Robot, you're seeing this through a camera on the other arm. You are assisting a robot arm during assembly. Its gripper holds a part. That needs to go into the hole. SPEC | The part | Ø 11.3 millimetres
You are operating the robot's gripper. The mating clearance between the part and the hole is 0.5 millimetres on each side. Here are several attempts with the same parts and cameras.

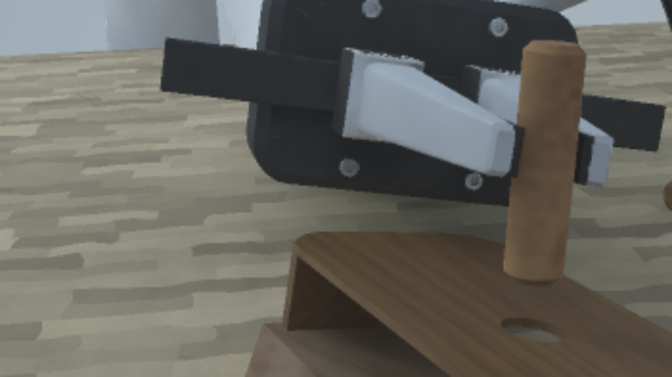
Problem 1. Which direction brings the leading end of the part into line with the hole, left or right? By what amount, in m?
right, 0.0019 m
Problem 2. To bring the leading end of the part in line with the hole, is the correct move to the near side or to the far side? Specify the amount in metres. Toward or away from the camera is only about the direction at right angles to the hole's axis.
near side, 0.0058 m
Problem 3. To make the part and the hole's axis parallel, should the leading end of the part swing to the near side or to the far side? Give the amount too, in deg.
near side, 2°
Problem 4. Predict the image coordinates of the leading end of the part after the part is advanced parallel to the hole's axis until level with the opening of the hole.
(525, 317)

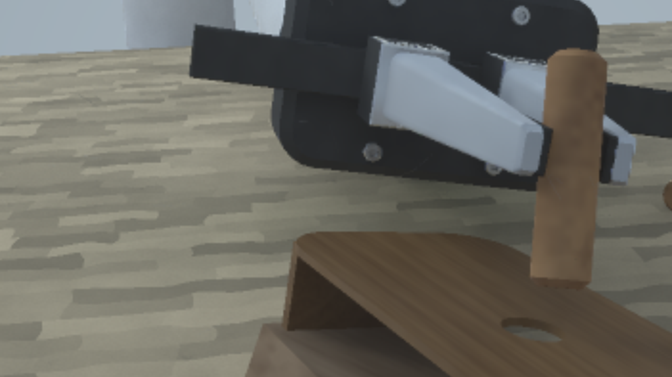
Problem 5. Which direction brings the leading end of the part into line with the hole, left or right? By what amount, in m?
left, 0.0033 m
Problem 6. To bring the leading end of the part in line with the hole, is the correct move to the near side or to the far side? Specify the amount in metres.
near side, 0.0043 m
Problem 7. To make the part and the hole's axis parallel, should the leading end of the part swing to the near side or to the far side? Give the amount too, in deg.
far side, 16°
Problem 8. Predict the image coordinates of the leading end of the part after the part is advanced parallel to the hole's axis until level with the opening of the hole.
(552, 325)

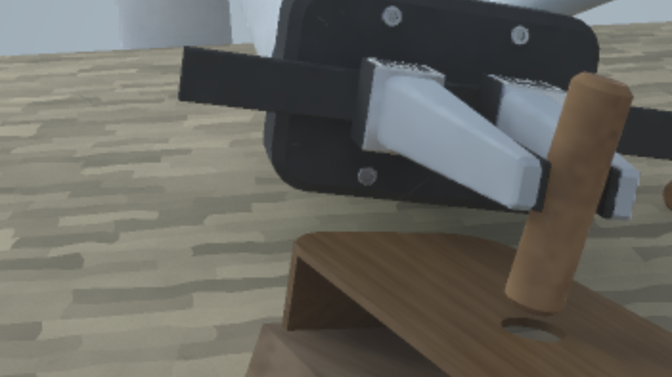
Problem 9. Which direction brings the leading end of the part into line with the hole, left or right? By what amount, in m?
right, 0.0011 m
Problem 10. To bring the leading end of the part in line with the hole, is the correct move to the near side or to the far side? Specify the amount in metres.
near side, 0.0032 m
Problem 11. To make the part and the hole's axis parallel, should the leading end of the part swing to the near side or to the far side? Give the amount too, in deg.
near side, 1°
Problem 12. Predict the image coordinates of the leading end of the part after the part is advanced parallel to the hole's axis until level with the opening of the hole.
(528, 322)

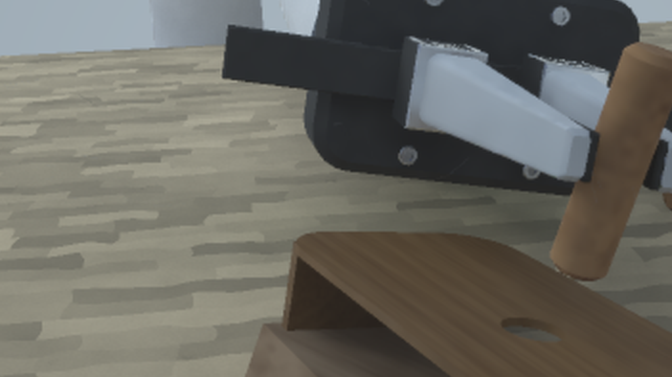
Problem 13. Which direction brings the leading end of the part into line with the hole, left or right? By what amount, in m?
left, 0.0056 m
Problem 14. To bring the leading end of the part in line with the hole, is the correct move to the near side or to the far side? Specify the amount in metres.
near side, 0.0088 m
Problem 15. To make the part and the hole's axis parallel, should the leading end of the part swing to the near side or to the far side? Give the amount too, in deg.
near side, 8°
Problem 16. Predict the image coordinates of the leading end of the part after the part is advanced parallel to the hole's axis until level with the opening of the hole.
(565, 321)

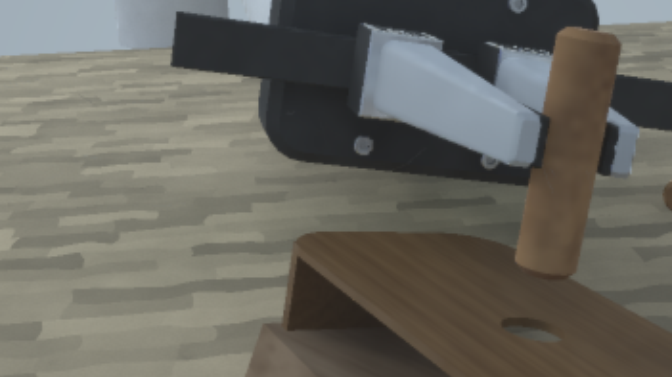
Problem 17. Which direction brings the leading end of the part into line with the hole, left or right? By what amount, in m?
0.0000 m
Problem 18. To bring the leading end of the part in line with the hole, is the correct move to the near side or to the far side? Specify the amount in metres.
0.0000 m
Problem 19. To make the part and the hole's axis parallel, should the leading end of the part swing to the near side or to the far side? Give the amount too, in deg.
0°
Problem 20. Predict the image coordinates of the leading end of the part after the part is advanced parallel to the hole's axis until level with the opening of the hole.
(533, 329)
